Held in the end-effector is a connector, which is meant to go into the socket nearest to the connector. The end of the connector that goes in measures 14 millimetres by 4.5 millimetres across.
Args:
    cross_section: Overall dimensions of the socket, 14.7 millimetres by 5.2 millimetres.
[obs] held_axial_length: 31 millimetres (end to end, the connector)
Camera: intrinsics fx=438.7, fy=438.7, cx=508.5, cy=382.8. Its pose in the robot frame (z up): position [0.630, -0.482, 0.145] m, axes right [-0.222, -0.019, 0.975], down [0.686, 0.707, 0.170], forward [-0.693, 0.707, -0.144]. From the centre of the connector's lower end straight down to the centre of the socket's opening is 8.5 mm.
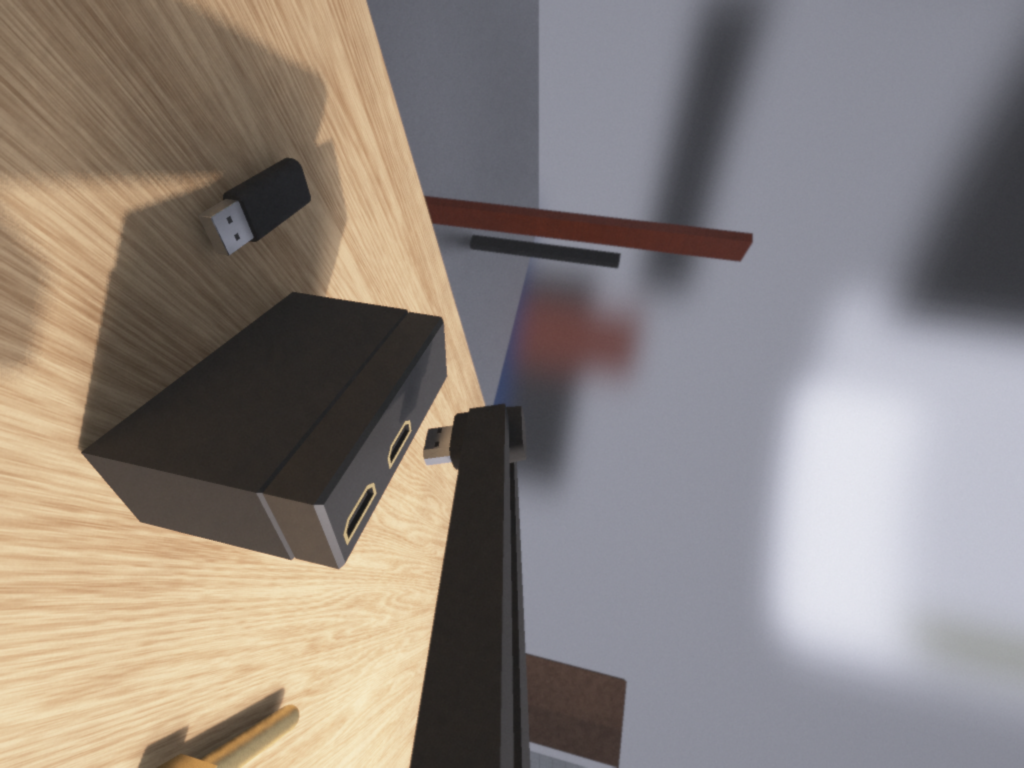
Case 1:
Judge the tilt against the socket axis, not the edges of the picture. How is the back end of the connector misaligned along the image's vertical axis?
Tilted up

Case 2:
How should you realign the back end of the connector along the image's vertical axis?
Tilt it down

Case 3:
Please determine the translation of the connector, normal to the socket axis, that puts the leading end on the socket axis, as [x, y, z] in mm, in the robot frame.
[1.2, -0.6, 0.0]

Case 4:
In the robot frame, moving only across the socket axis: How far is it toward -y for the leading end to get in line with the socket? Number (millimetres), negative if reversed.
+0.6

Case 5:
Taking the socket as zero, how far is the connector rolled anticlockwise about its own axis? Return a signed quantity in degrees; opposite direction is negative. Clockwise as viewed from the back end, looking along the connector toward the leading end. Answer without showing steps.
-3

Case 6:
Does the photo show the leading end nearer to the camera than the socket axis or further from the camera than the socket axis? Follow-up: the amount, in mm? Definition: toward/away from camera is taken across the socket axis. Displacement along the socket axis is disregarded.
1.2 mm further

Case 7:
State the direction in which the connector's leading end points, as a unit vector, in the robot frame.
[0.25, 0.19, -0.95]
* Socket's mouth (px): [399, 441]
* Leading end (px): [427, 444]
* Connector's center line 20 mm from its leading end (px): [489, 436]
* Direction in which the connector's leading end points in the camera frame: [-0.99, 0.14, 0.10]
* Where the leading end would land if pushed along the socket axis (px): [401, 439]
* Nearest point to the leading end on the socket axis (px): [425, 446]
